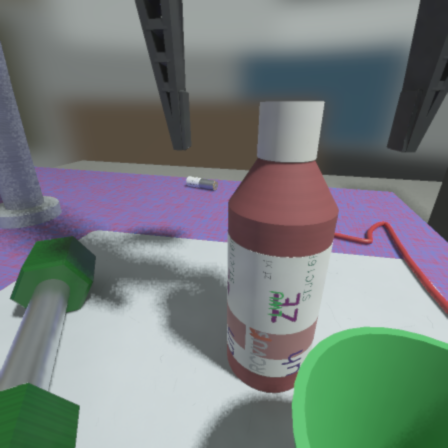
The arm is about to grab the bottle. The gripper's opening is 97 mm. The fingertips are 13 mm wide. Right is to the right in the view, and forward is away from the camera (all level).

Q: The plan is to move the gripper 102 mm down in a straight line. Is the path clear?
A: No.
